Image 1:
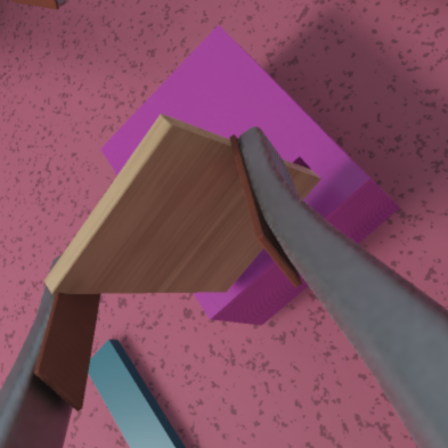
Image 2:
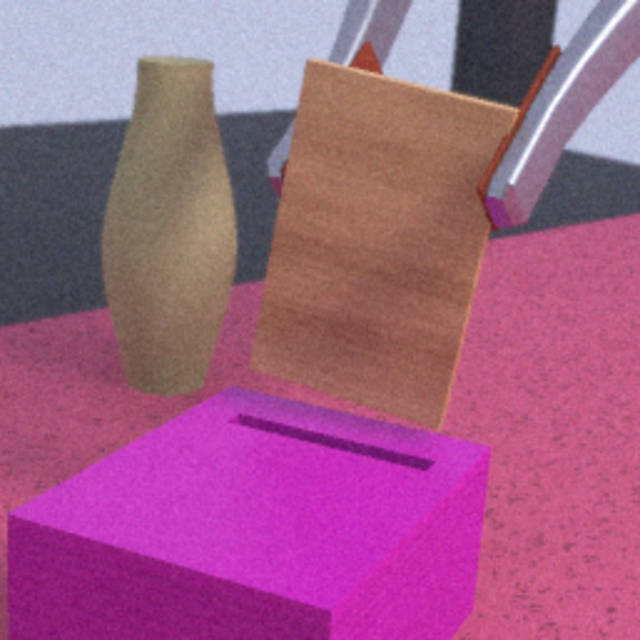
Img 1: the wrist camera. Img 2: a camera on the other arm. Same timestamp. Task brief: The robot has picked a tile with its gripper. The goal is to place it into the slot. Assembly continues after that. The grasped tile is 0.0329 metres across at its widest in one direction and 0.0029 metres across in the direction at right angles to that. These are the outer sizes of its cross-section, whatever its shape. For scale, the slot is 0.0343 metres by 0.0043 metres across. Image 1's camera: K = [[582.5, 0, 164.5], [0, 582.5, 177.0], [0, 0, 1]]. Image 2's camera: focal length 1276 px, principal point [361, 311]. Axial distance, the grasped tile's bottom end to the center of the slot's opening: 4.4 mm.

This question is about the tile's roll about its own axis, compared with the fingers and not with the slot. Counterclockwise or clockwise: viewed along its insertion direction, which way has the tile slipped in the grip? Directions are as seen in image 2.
It has slipped counterclockwise in the grip.

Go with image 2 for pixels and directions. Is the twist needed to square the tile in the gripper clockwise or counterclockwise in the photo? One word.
clockwise
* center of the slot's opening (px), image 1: [249, 213]
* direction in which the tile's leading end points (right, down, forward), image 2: [-0.20, 0.93, 0.31]
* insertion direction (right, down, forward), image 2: [-0.07, 0.95, 0.29]
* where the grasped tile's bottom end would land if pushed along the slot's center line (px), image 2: [342, 422]

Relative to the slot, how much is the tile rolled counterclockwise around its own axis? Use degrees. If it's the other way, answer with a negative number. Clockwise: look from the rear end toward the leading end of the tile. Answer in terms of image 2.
6
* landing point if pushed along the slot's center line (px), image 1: [276, 236]
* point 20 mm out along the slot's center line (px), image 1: [207, 194]

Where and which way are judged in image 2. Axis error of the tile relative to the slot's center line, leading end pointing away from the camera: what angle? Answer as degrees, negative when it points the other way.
2

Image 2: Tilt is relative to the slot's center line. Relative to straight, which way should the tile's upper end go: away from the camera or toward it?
Its upper end should go away from the camera.
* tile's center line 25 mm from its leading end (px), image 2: [375, 250]

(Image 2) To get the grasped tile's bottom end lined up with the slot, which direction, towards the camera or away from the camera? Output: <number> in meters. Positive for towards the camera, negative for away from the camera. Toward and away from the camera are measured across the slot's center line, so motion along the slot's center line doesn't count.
0.008
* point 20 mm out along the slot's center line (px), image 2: [337, 318]

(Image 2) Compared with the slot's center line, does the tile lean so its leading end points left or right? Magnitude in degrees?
7° left

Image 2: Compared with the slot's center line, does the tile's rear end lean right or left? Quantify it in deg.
7° right
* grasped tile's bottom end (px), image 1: [268, 233]
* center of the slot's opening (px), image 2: [328, 441]
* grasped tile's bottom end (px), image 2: [344, 397]
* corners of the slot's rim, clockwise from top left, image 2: [226, 421], [239, 413], [436, 461], [425, 471]

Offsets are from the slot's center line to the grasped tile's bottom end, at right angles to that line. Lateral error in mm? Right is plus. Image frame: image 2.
2 mm

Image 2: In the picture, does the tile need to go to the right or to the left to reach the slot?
It needs to go to the left.
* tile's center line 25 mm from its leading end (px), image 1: [203, 223]

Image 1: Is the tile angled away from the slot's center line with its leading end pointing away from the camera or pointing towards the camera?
towards

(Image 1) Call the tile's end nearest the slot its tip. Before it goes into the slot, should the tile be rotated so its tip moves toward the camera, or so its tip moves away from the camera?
It should be rotated so its tip moves away from the camera.
